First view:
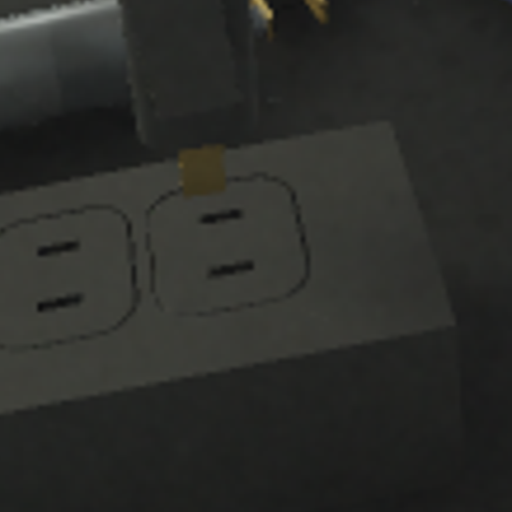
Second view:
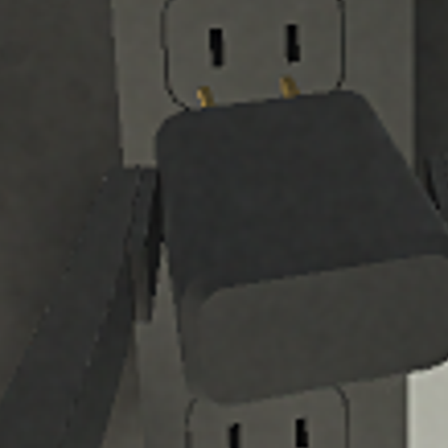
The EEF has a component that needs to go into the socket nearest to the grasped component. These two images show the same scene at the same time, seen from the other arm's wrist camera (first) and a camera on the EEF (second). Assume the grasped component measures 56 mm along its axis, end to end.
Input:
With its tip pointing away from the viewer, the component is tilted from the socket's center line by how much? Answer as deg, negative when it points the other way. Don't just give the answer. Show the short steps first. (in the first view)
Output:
If it were straight, the component would be seen about 51° from end-on
It's seen about 44° from end-on
Its back end leans 51 - 44 = 7° toward the viewer, so its tip points away from the viewer
Answer: 7
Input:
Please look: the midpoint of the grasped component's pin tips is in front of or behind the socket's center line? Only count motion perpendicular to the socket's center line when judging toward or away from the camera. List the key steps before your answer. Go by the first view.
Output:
The first view: tip at (199, 162), socket at (226, 242)
The second view: tip at (246, 99), socket at (254, 46)
Let g be the gap along the axis, d the offset away from the first view's camera, and s the offset to the right in the first view
s ≈ -1.5 mm
In the first view it looks 12.7 mm out along the axis: 0.74 g + 0.67 d = 12.7
In the second view it looks -2.0 mm across the axis (right is positive): -1.0 d + 0.02 s = -2.0
Solving: g = 15.4 mm, d = 2.0 mm
Answer: behind
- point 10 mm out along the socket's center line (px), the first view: (216, 194)
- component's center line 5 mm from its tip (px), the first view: (197, 139)
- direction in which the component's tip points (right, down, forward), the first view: [-0.03, 0.59, 0.81]
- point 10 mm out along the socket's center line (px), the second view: (257, 73)
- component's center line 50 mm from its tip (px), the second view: (318, 292)
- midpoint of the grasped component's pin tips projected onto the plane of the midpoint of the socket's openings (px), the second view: (243, 54)
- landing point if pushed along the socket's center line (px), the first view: (215, 236)
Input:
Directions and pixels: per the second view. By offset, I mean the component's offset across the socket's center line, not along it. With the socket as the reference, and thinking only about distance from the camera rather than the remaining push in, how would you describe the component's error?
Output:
Further from the camera than the target
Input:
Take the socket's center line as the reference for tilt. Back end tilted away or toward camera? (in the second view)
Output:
toward
